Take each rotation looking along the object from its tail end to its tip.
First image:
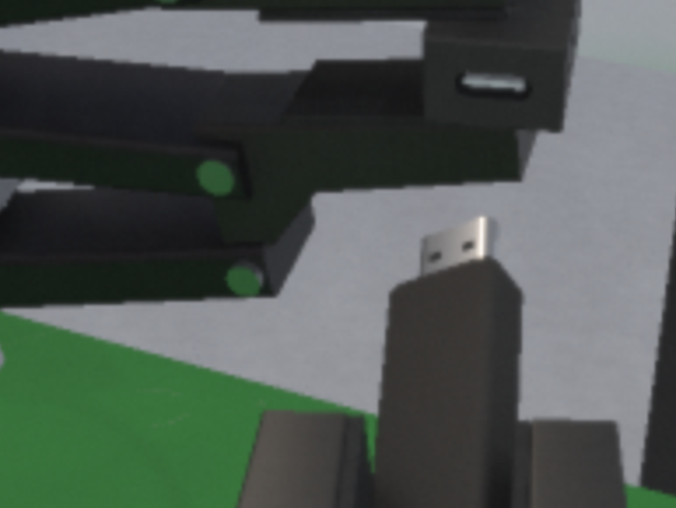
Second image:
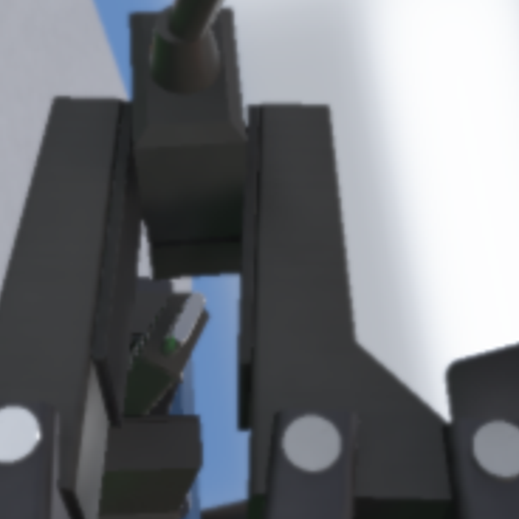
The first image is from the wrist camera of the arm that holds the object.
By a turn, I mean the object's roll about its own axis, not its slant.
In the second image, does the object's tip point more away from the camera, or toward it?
Toward
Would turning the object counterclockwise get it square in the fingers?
No
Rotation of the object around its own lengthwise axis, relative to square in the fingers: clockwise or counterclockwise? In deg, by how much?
28 deg counterclockwise
